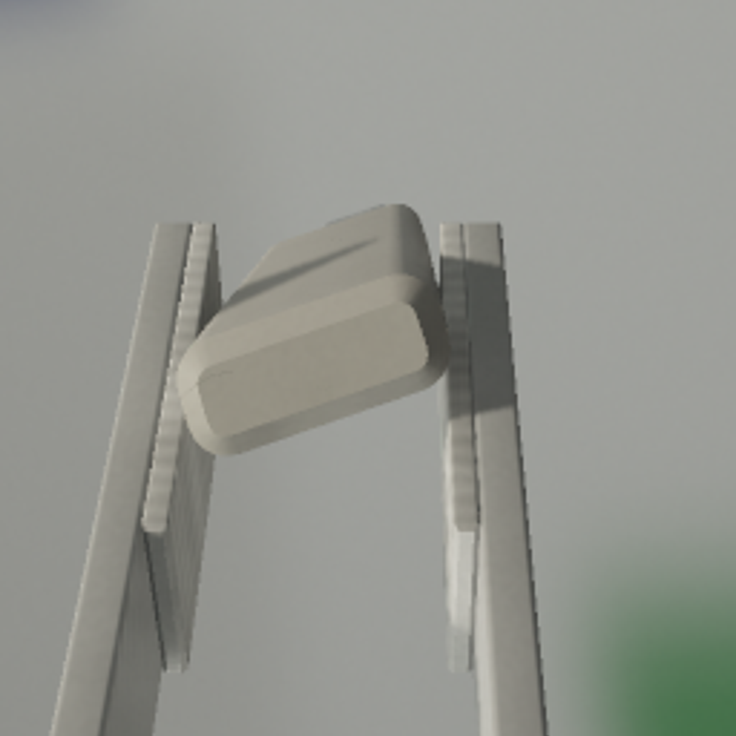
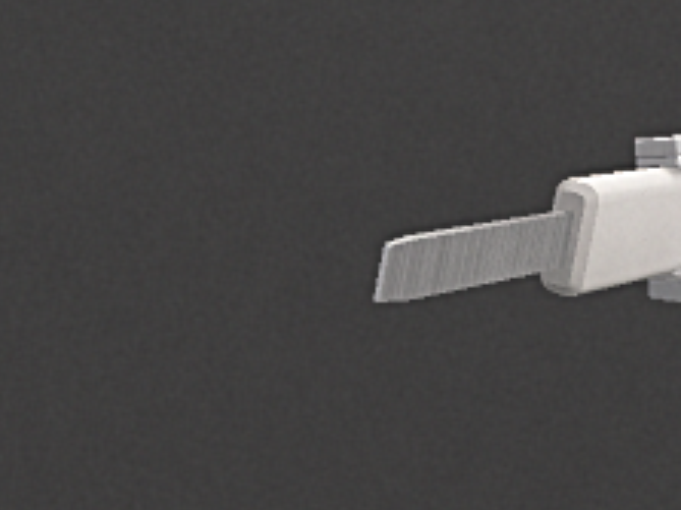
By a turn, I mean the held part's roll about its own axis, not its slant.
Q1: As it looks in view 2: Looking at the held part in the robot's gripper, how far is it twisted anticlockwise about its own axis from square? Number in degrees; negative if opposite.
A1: -18
